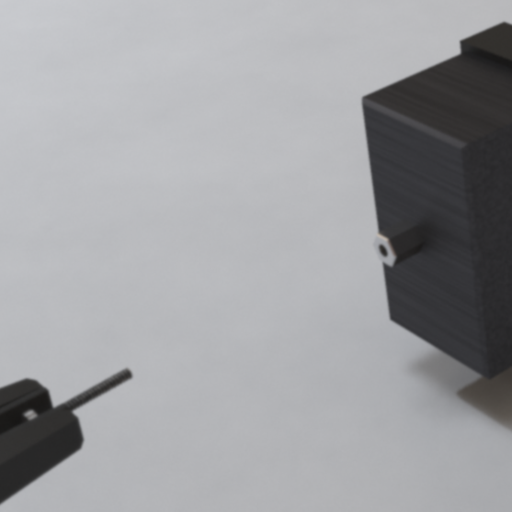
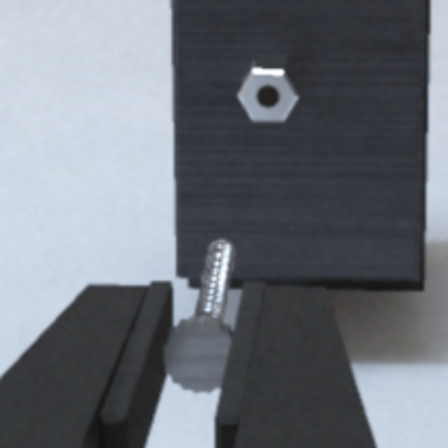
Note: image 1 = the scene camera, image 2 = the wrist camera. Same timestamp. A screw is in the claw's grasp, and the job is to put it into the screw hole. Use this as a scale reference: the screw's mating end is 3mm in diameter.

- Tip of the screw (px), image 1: (129, 372)
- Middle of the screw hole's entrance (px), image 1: (383, 250)
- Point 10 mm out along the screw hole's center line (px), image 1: (352, 266)
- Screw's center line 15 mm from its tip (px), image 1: (73, 404)
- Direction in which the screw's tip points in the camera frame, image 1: [0.74, -0.40, 0.54]
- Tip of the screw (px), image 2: (221, 251)
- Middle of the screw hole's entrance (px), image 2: (268, 96)
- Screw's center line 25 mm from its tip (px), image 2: (201, 353)
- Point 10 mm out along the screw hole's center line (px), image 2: (263, 113)
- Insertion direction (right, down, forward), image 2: [0.01, -0.23, 0.97]
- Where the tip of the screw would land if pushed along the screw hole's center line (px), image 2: (267, 83)
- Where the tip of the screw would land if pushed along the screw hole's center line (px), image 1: (382, 243)

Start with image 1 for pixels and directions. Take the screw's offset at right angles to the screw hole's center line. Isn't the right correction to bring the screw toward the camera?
No

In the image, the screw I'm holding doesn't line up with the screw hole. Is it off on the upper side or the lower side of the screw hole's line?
upper

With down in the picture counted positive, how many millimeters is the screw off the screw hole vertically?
-1.8 mm

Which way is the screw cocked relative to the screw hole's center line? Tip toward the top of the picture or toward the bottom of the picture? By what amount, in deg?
Up, 2 deg
